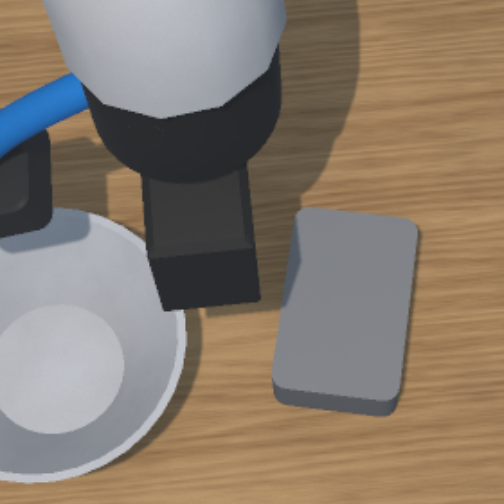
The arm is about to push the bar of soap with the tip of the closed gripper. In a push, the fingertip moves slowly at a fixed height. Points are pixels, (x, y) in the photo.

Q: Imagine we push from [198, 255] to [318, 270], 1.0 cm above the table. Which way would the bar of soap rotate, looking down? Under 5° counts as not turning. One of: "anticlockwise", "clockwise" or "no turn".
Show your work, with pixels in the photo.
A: In the photo, it goes mostly right.
The center of mass is at [345, 311].
The push's line passes above the center of mass.
Pushing right, above the center of mass, turns it clockwise.
Answer: clockwise
